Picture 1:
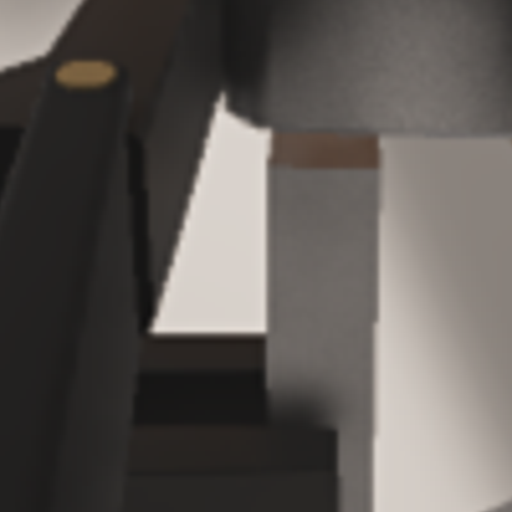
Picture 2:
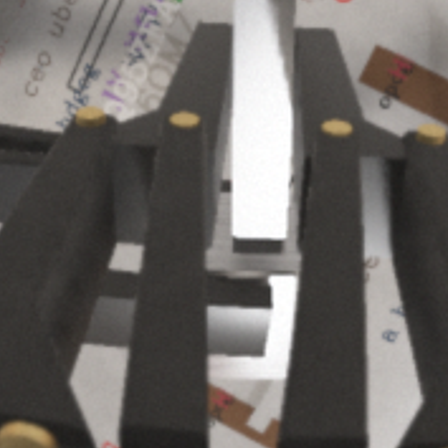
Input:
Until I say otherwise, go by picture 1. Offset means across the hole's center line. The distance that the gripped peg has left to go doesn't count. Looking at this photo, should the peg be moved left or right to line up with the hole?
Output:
It should be moved right.
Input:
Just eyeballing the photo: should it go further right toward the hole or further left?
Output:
It should go further right.
